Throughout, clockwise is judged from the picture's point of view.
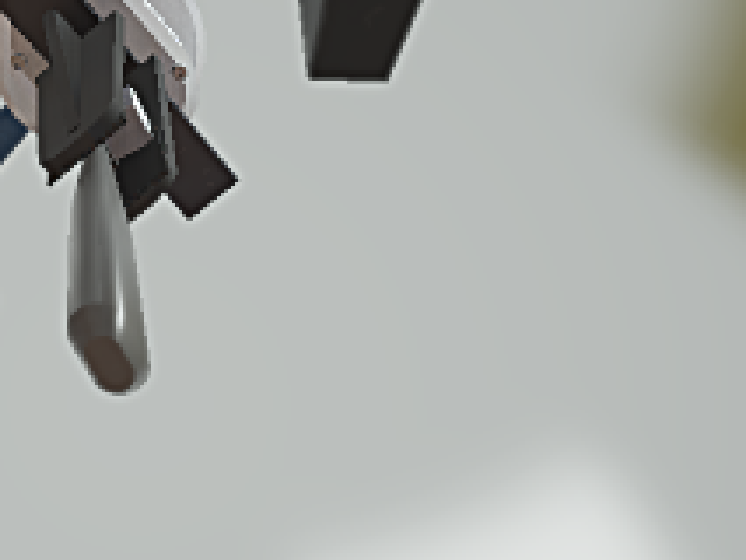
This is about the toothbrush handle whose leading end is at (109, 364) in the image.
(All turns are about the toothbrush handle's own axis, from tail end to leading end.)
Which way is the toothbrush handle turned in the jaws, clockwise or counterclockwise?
Clockwise

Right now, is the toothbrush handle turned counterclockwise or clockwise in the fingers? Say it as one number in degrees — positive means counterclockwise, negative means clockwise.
-13
